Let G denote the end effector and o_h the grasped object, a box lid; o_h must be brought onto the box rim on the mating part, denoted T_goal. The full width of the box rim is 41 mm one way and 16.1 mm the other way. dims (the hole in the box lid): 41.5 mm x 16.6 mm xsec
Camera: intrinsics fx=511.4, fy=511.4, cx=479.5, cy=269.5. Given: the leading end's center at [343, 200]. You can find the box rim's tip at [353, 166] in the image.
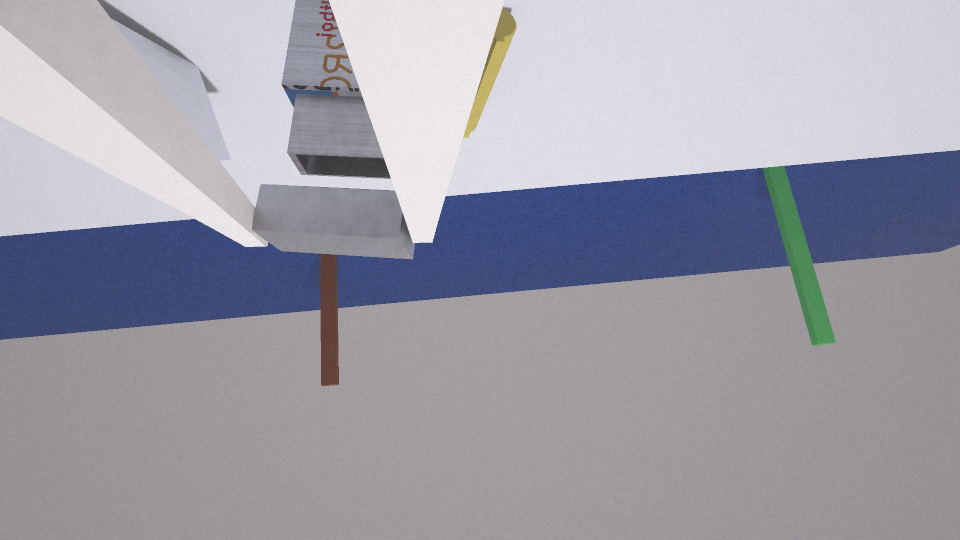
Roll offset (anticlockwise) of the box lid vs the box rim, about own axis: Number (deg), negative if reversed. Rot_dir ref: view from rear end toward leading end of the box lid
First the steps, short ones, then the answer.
Across its leading end, its midline runs from [276, 197] to [412, 204]
Matched to the box rim, that would run from [272, 194] to [413, 207]
So it's rolled about 6° anticlockwise
So: +6
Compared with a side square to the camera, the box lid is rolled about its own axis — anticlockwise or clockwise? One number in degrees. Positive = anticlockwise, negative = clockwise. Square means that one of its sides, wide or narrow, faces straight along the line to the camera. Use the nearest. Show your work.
Across its leading end, its midline runs from [276, 197] to [412, 204]
Square to the camera, that would run from [268, 186] to [412, 214]
So it's rolled about 22° anticlockwise
So: +22
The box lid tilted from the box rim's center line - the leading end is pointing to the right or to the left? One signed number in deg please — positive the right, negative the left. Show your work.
Leading end at [343, 200]
10 mm back along its center line: [338, 229]
If it were straight, that would be at [339, 229]
The difference has a component of 1.5 px to the left
At about 3.24 px/mm, that's 1.5 / 3.24 = 0.5 mm
Its rear end leans asin(0.5 / 10) = 3° that way, so its leading end points to the right
So: +3
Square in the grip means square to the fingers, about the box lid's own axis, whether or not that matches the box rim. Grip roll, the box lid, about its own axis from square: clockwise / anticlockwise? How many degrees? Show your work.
Across its leading end, its midline runs from [276, 197] to [412, 204]
Square in the fingers, that would run from [273, 194] to [413, 206]
So it's rolled about 5° anticlockwise
So: anticlockwise, 5 degrees
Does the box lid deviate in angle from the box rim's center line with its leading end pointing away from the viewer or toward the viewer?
toward
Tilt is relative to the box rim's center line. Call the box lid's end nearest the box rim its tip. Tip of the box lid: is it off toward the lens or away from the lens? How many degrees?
Toward the lens, 2°
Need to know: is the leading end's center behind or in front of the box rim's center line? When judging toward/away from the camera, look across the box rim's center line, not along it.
in front
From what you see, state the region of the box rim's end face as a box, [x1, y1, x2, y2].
[286, 152, 414, 180]
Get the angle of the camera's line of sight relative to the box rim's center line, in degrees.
63 degrees
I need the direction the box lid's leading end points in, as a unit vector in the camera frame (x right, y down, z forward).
[0.09, -0.96, 0.26]
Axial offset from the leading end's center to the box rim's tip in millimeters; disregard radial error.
16.2 mm
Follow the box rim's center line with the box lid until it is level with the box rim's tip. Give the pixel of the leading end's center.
[348, 156]
